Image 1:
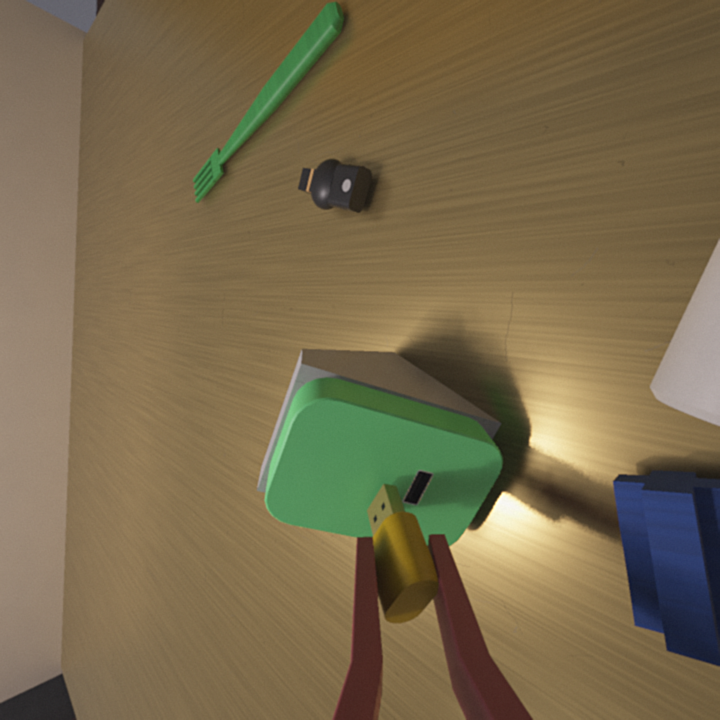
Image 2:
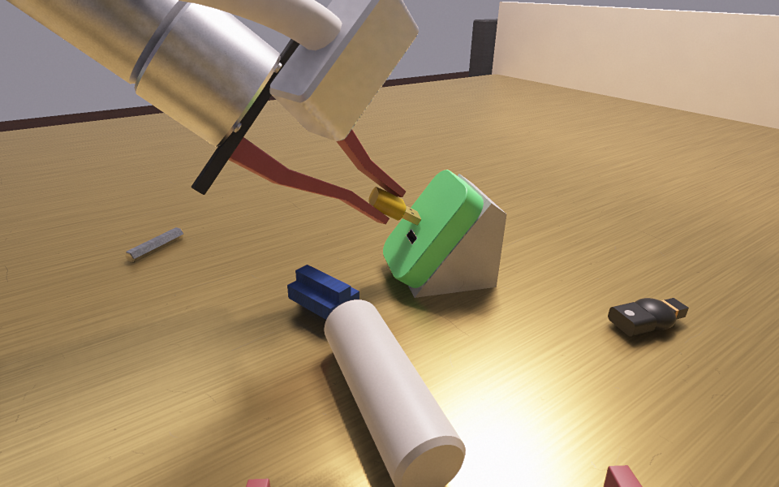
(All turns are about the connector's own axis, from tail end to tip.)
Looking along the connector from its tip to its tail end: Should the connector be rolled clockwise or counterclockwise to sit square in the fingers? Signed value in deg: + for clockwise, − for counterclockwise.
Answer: +24.9
